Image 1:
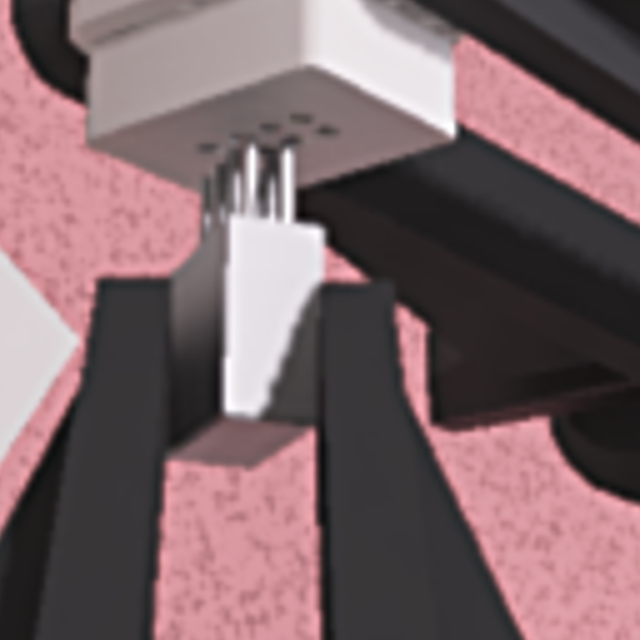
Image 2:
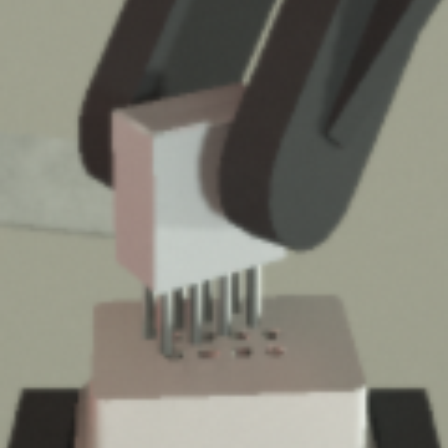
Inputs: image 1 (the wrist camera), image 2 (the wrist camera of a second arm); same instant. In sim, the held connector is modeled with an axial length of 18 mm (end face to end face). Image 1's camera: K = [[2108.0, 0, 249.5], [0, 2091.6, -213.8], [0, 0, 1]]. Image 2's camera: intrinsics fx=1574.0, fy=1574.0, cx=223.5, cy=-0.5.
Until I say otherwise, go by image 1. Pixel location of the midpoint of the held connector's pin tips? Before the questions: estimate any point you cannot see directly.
(246, 162)
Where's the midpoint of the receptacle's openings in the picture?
(267, 140)
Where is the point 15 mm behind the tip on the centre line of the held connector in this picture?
(241, 393)
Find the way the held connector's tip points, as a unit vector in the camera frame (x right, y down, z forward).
[0.02, -0.84, 0.54]
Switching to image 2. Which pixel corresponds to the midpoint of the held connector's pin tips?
(201, 330)
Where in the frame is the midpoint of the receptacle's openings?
(223, 343)
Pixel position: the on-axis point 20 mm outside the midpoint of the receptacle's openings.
(223, 96)
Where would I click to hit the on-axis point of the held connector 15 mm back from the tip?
(200, 146)
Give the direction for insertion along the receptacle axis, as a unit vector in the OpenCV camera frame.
[0.00, 0.96, 0.29]
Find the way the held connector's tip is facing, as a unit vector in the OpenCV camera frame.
[0.00, 0.96, 0.29]
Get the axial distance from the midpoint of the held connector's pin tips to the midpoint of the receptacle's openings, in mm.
1.1 mm
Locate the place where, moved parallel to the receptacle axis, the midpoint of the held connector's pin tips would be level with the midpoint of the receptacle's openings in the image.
(201, 343)
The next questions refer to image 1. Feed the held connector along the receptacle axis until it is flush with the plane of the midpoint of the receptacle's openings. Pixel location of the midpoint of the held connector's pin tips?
(246, 146)
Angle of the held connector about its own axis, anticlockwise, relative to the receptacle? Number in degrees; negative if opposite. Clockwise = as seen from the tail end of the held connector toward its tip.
+28.0
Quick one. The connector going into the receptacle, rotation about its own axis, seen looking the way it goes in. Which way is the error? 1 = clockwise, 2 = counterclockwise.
2
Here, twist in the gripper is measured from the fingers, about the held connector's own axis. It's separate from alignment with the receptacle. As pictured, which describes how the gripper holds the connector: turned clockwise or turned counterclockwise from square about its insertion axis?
It's held turned clockwise from square.
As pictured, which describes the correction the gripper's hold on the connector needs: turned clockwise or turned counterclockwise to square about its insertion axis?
It needs to be turned counterclockwise.
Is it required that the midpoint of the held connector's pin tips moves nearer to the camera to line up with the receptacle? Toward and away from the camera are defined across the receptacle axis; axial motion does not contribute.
Yes
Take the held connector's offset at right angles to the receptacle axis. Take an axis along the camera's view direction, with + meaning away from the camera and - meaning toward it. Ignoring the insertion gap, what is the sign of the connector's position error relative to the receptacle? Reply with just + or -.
+
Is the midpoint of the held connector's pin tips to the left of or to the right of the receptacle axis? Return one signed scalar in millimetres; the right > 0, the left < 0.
-1.3
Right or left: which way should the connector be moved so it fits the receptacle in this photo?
right
